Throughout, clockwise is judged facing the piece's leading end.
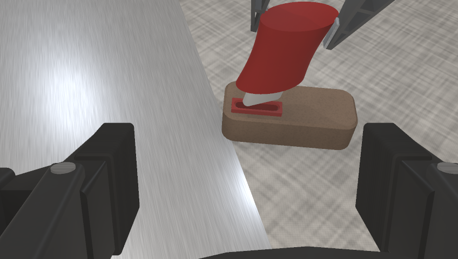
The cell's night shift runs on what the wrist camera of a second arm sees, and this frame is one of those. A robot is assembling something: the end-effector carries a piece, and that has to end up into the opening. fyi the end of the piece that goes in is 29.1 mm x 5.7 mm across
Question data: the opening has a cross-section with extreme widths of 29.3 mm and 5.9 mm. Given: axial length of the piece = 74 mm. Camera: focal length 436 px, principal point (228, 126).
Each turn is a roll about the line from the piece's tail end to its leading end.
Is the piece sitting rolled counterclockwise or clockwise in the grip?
clockwise
